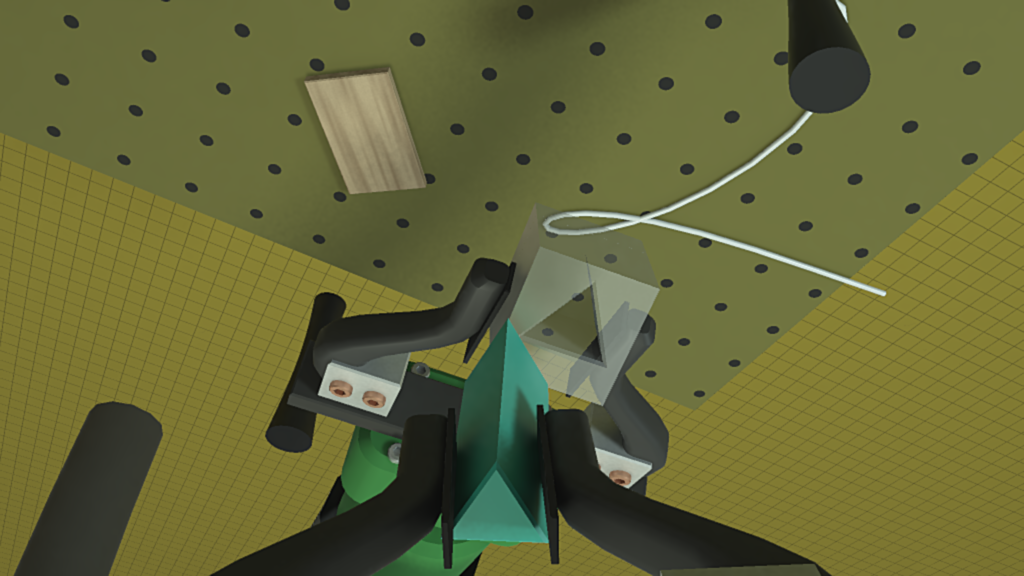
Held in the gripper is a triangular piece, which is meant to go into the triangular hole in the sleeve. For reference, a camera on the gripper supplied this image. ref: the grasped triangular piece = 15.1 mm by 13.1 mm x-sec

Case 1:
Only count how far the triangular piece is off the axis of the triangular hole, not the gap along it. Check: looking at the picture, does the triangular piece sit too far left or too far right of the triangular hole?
Too far left
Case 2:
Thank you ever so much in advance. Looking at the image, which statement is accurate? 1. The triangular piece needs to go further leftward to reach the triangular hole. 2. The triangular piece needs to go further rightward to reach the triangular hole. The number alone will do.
2
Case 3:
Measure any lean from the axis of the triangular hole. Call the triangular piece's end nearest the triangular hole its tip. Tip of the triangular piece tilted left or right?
Right
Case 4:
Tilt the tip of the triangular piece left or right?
Left
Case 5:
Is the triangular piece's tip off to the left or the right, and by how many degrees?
The right, 2°
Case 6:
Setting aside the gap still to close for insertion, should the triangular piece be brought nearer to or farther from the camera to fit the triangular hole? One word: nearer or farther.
nearer
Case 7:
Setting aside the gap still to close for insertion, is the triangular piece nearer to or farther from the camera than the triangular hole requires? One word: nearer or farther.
farther
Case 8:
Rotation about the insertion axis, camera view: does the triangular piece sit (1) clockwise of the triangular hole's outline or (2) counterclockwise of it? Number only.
2
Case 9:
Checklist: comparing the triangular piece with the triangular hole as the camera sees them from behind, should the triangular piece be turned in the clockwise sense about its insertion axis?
Yes
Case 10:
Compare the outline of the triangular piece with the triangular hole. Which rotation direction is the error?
Counterclockwise
